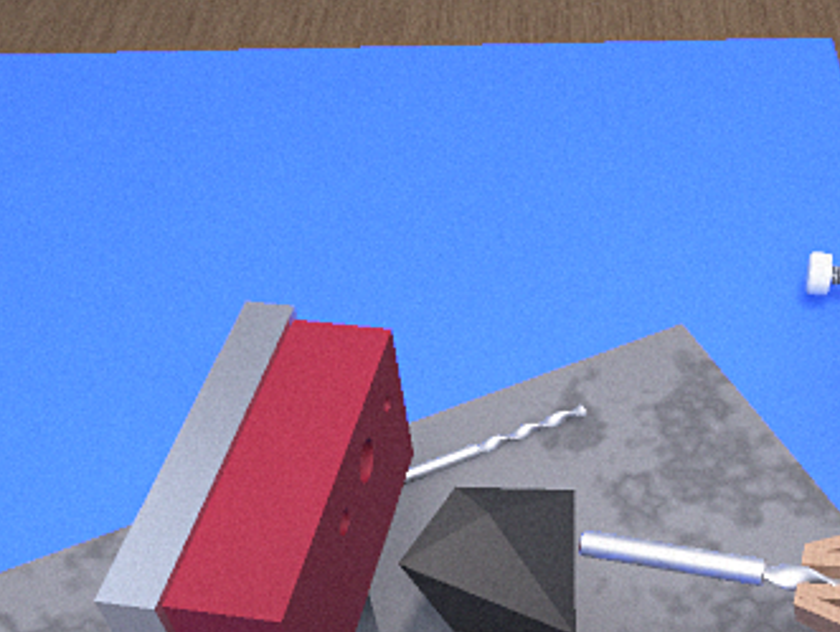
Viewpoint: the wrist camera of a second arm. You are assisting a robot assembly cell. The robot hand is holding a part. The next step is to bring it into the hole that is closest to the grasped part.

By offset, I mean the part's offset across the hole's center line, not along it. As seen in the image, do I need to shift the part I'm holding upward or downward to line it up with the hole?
downward
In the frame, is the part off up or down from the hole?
up
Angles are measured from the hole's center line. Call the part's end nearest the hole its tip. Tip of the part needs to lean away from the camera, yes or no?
No
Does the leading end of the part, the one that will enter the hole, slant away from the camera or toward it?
away
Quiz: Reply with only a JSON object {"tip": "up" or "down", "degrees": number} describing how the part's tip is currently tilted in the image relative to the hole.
{"tip": "up", "degrees": 2}
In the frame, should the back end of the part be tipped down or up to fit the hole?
up
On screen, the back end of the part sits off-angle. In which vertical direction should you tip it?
Up
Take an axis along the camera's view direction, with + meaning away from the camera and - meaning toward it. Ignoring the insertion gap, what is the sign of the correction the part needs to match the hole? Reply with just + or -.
-
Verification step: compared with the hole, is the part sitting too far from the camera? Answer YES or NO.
YES
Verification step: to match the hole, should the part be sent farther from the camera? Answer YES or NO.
NO
